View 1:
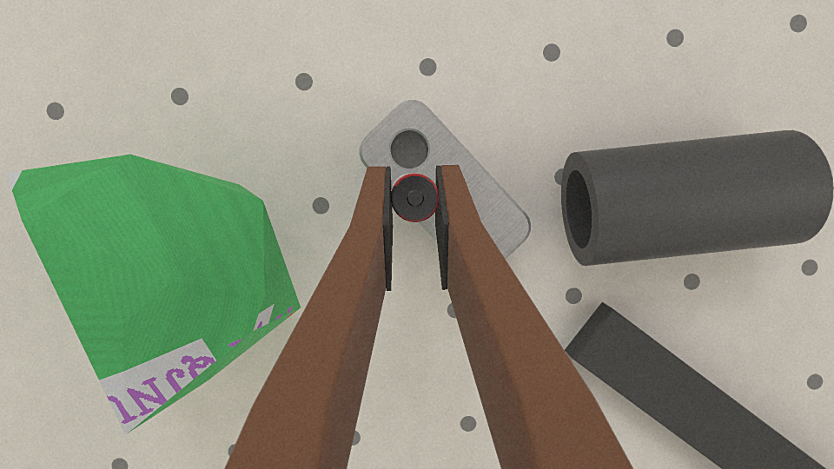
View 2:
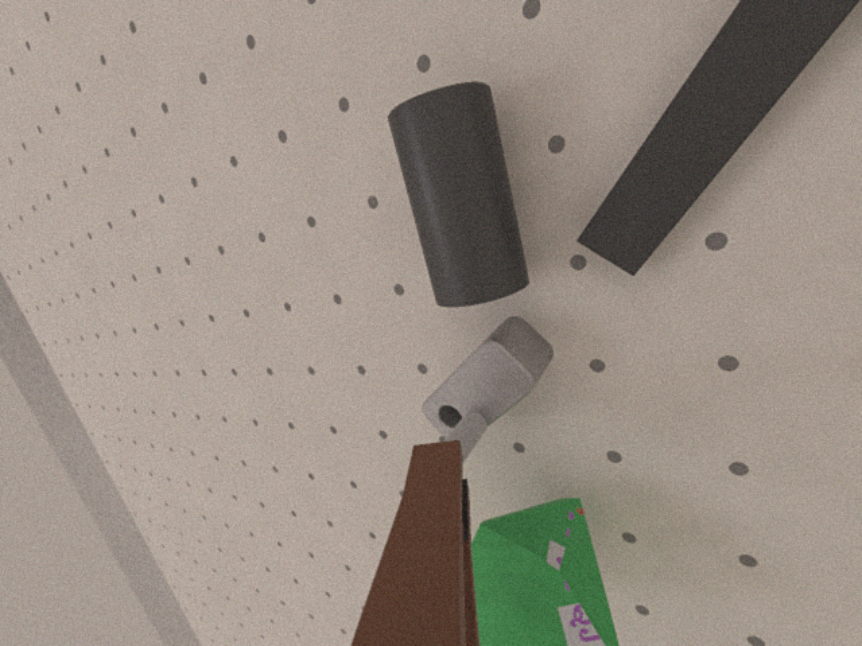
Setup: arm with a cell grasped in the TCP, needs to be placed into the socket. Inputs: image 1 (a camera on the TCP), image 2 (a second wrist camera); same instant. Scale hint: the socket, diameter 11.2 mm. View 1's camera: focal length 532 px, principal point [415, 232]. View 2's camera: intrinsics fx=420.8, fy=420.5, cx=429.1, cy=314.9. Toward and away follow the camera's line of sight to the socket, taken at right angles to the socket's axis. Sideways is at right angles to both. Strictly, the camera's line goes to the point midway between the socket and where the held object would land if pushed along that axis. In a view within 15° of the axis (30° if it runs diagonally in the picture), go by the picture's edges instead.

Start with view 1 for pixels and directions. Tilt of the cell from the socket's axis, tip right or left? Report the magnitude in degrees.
left, 1 deg

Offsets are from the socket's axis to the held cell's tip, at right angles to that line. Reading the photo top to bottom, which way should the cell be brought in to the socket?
Toward the top
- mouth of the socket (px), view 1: [409, 149]
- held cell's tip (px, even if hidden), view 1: [409, 190]
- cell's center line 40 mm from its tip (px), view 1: [414, 197]
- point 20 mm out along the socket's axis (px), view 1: [409, 144]
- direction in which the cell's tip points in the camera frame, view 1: [-0.04, -0.11, 0.99]
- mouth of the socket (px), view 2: [449, 417]
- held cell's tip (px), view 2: [475, 422]
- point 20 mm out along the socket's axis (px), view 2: [426, 445]
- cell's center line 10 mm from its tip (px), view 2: [465, 436]
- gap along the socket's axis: 0.3 mm
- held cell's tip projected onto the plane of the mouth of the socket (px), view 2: [475, 422]
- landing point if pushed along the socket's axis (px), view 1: [409, 190]

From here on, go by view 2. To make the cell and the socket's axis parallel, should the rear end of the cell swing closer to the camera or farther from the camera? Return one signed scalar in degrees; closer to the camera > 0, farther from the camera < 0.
-2

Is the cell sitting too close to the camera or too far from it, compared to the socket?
Too close

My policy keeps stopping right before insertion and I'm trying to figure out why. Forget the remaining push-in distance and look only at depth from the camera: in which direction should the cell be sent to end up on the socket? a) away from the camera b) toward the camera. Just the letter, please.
a
